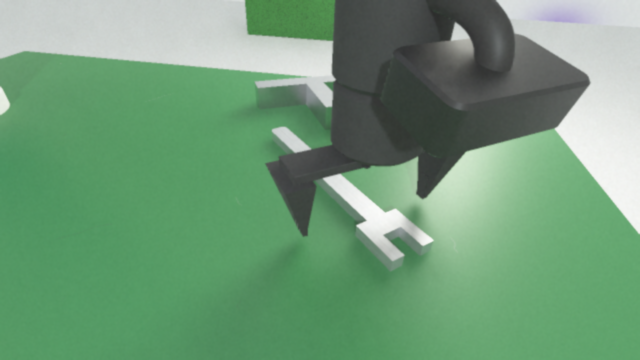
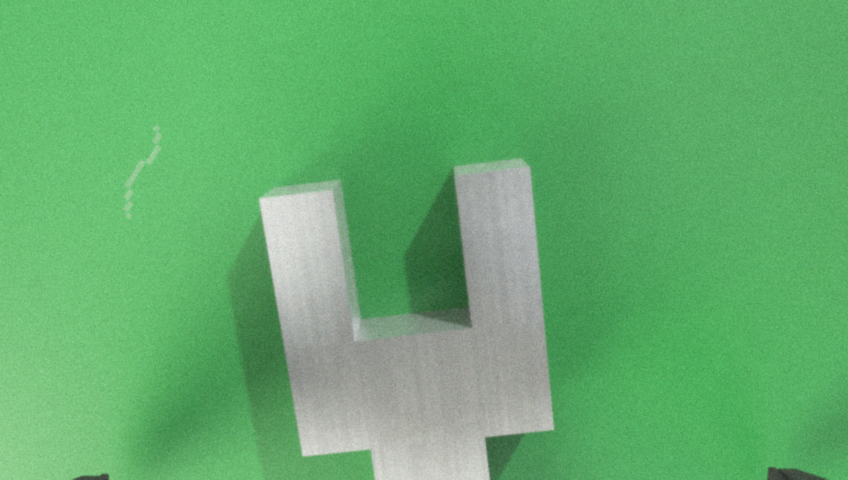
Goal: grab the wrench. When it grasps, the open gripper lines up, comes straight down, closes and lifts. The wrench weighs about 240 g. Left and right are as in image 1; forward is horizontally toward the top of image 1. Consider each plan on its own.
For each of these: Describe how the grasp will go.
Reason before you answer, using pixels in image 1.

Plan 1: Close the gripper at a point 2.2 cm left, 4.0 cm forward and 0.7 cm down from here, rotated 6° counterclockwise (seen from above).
Open fingertips: (281, 206) and (378, 171)
Their height above the table: -0.3 cm
Way in: a finger hits the table at (381, 171).
Answer: A finger hits the table on the way in.

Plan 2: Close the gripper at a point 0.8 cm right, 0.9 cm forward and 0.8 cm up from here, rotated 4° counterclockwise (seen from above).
Open fingertips: (320, 217) and (425, 179)
Their height above the table: 1.2 cm
Way in: clear.
Between the pads: nothing. They close 0.3 cm short of it.
Answer: The fingers miss it, and close on air.

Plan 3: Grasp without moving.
Open fingertips: (305, 232) and (418, 196)
Their height above the table: 0.5 cm
Way in: clear.
The fingers overlap it by 0.5 cm from their tips.
Width at the pads: 1.6 cm
Once gripped, the pads press on it about 5° from head-on.
Weight: about 240 g
Center of mass: (336, 185), 3.8 cm horizontally from the middle of where it's gripped
The pads can hold that.
Answer: It's held firmly, and lifts cleanly.

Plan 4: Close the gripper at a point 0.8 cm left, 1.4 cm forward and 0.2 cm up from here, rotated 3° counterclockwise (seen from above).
Open fingertips: (296, 217) and (403, 182)
Their height above the table: 0.6 cm
Way in: clear.
The fingers overlap it by 0.3 cm from their tips.
Width at the pads: 1.5 cm
Once gripped, the pads press on it head-on.
Weight: about 240 g
Center of mass: (336, 185), 2.2 cm horizontally from the middle of where it's gripped
The pads can hold that.
Answer: It's held firmly, and lifts cleanly.

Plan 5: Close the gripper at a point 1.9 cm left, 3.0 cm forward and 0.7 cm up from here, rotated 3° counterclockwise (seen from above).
Open fingertips: (282, 197) and (387, 165)
Their height above the table: 1.1 cm
Way in: clear.
Between the pads: nothing. They close 0.2 cm short of it.
Answer: The fingers miss it, and close on air.
